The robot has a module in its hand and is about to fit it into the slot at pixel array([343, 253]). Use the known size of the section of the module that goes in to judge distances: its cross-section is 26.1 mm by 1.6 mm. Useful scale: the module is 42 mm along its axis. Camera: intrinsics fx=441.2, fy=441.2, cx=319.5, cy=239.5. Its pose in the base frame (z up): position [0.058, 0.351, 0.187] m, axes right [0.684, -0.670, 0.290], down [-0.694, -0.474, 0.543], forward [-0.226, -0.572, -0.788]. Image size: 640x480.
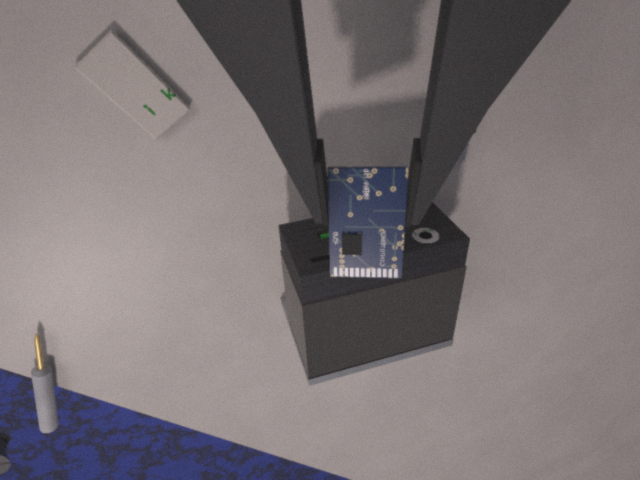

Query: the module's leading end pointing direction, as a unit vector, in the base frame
[-0.70, -0.71, 0.12]

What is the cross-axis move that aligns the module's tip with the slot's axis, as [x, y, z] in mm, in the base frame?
[-1.3, 1.1, -20.1]

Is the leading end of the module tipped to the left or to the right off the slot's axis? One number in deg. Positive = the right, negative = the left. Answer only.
0

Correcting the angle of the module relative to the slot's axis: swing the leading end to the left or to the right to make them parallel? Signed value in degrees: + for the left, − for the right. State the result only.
0

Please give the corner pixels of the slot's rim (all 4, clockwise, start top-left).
(310, 258), (373, 244), (376, 248), (312, 262)

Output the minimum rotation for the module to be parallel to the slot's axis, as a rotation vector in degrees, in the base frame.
[5, -5, 3]

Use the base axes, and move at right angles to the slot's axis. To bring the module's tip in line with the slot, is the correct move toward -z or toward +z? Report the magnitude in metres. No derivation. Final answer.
0.0201 m -z

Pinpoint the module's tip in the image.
(365, 276)

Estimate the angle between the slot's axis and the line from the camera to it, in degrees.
53

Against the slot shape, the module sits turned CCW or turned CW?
CW

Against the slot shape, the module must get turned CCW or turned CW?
CCW

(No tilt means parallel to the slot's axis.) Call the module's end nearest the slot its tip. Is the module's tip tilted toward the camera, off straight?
Yes.

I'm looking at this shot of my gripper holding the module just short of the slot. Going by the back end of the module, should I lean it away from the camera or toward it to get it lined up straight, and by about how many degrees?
Toward the camera, 8°

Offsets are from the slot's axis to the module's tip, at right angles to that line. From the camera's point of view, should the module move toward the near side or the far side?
Toward the far side.

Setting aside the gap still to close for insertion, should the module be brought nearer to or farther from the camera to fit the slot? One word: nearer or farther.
farther

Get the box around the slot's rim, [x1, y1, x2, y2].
[310, 244, 376, 262]

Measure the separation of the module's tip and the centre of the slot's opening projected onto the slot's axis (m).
0.0033

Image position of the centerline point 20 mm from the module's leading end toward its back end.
(366, 228)

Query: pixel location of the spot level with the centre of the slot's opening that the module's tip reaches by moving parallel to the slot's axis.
(365, 283)
